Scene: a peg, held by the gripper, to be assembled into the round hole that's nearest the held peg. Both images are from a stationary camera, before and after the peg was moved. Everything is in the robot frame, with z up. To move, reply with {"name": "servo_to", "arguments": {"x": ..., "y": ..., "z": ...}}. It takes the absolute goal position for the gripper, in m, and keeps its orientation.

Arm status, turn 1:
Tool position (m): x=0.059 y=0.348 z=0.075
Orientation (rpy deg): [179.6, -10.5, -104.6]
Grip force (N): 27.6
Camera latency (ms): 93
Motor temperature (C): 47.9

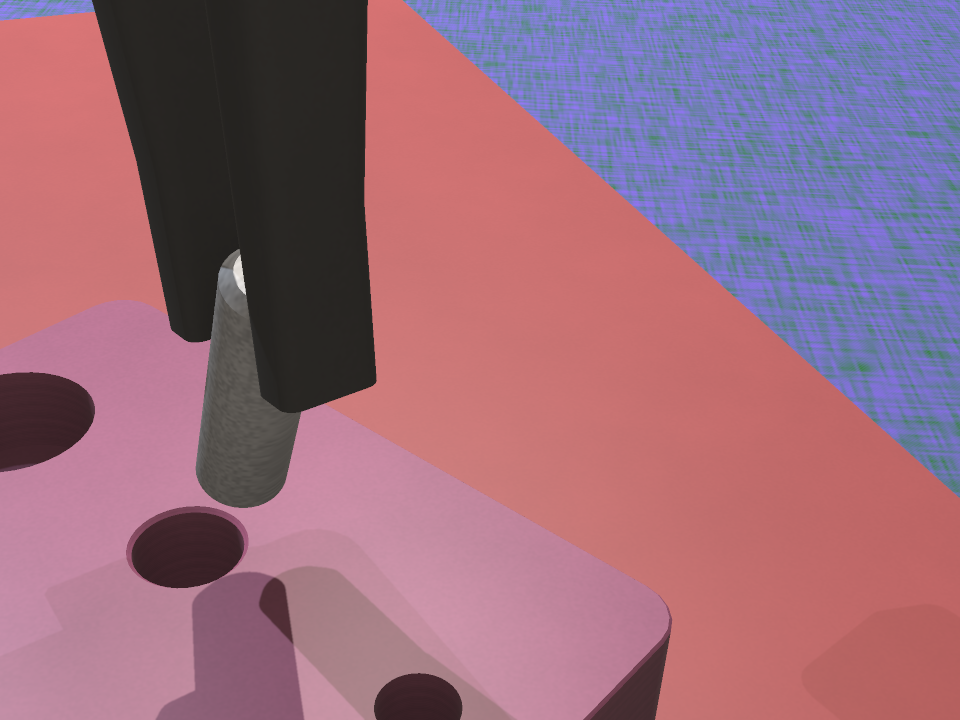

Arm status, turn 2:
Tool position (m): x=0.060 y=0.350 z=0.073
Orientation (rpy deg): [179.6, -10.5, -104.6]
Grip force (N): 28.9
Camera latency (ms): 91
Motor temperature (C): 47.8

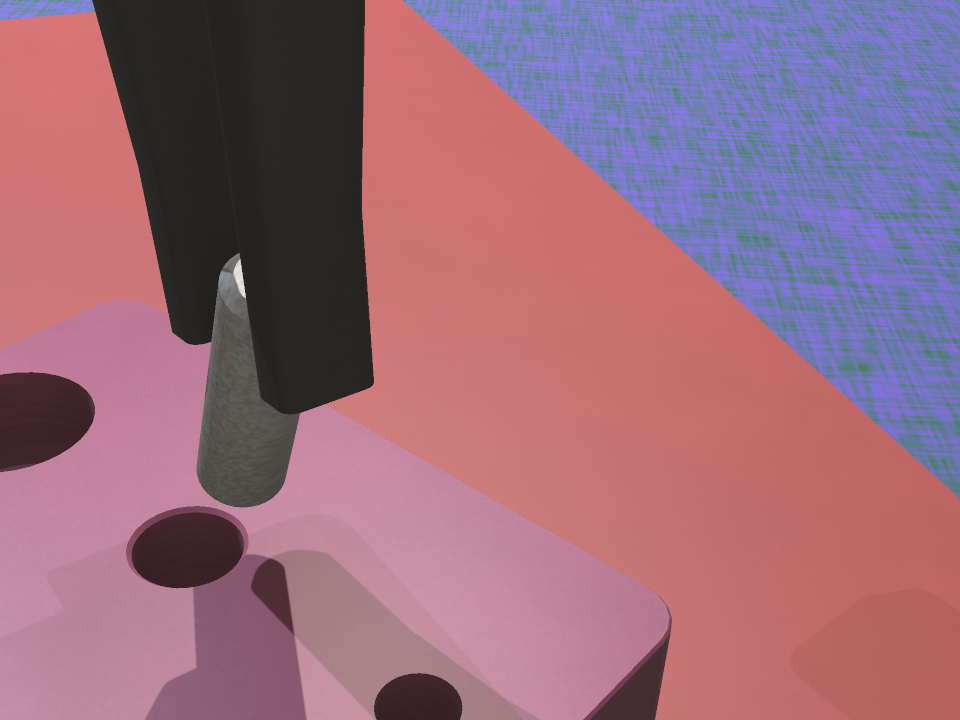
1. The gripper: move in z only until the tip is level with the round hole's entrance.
{"name": "servo_to", "arguments": {"x": 0.060, "y": 0.350, "z": 0.061}}
